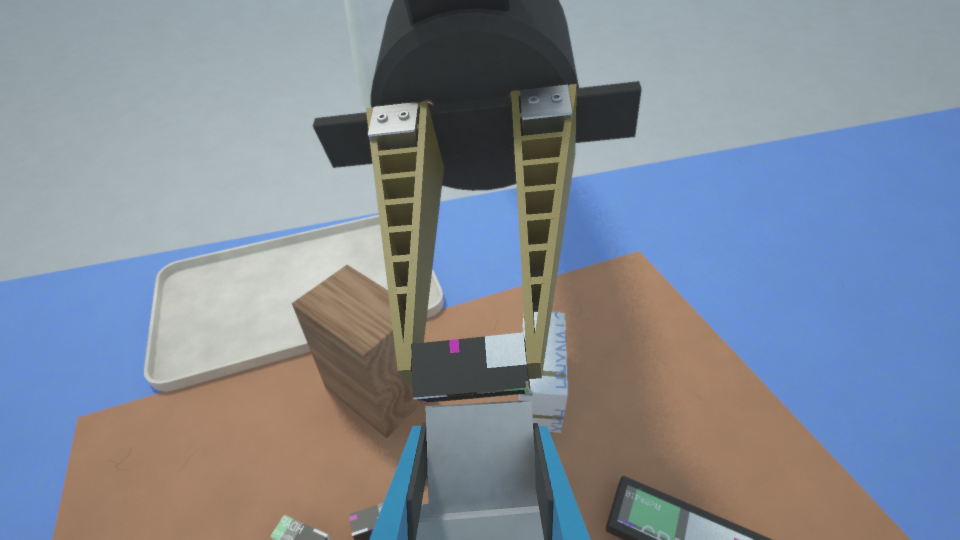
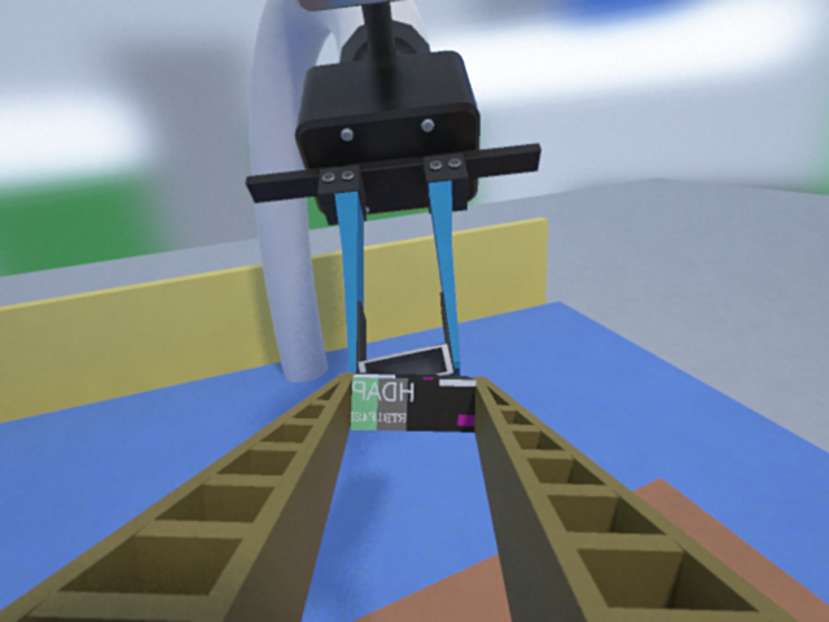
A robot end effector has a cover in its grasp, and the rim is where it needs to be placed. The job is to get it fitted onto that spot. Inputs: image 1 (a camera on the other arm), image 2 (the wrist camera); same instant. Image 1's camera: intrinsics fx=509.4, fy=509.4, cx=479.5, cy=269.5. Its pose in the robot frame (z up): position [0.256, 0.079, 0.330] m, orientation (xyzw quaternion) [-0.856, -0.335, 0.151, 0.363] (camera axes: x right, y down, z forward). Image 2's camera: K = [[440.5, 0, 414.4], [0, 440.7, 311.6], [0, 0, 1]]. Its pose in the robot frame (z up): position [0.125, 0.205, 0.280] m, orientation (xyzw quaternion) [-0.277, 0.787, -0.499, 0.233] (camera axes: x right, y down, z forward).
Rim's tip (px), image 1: [477, 403]
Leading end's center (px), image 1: [473, 396]
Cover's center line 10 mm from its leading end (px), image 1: [471, 359]
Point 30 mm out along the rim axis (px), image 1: [471, 288]
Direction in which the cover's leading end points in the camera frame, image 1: [0.07, 0.94, -0.34]
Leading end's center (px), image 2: [411, 397]
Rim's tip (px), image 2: [405, 367]
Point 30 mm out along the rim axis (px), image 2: [403, 356]
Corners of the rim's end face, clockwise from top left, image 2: [358, 362], [446, 343], [453, 372], [363, 391]
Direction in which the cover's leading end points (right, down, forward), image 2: [-0.04, 0.06, 1.00]
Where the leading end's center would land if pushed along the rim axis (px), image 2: [411, 397]
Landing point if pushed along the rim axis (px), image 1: [474, 402]
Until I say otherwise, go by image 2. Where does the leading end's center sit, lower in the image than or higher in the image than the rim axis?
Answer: Lower
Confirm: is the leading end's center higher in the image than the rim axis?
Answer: No
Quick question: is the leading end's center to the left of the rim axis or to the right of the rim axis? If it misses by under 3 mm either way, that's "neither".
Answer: neither
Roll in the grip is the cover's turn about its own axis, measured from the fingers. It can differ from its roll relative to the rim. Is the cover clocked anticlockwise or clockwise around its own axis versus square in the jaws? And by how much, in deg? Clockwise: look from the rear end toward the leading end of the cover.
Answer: Clockwise, 0.2°
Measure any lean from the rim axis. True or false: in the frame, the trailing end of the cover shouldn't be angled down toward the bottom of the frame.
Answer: True
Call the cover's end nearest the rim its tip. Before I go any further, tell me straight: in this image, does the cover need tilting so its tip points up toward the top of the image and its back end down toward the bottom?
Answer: No
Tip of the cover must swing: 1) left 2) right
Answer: 2
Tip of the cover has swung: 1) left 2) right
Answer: 1
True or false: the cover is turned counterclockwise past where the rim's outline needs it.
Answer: False
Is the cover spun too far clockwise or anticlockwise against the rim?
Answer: clockwise
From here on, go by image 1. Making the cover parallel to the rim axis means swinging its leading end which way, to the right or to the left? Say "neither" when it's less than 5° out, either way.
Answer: neither
